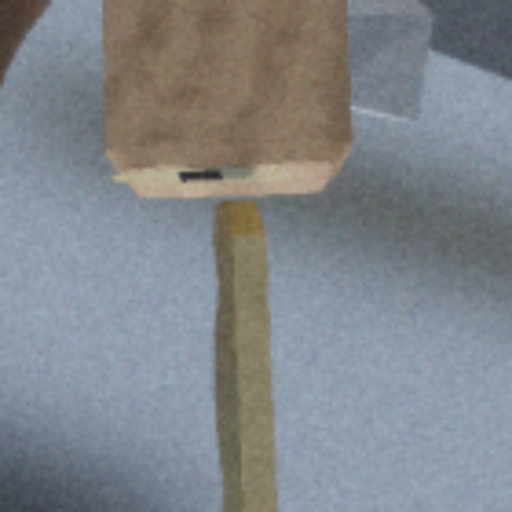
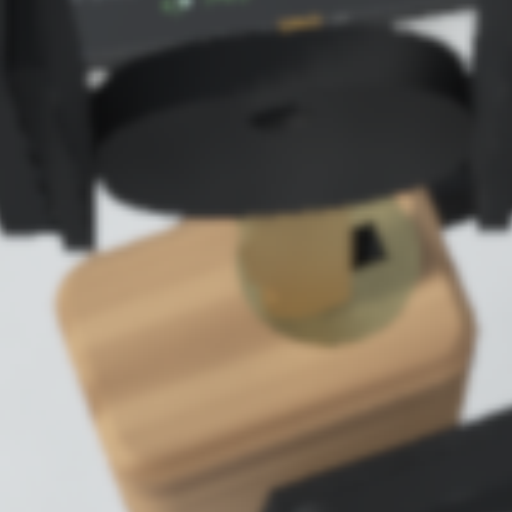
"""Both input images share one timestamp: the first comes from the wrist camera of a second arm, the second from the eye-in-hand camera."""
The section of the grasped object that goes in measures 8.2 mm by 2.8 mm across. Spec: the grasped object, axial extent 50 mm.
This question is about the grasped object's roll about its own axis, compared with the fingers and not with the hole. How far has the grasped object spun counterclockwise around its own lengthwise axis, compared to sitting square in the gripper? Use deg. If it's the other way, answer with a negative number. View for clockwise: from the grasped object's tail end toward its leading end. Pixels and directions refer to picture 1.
+3
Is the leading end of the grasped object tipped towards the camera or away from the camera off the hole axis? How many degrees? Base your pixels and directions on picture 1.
0°
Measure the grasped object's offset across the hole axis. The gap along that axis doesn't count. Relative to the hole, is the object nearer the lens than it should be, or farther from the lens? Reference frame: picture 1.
Farther
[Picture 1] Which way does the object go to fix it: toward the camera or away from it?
Toward the camera, 3.8 mm.
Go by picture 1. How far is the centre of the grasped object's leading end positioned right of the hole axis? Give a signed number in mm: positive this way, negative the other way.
+2.7
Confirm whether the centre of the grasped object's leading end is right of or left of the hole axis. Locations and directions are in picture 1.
right
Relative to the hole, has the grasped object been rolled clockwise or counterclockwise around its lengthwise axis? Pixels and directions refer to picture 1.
clockwise
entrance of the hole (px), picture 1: [200, 175]
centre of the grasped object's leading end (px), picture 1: [234, 201]
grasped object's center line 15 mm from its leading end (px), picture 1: [242, 385]
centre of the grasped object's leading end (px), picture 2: [293, 299]
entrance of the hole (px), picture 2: [327, 258]
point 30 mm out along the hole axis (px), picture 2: [326, 123]
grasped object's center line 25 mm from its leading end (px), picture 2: [286, 196]
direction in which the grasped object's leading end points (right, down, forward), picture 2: [-0.01, 0.37, 0.93]
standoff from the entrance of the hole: 1.9 mm
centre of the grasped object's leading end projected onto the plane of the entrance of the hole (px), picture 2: [293, 306]
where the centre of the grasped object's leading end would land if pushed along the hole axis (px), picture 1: [234, 179]
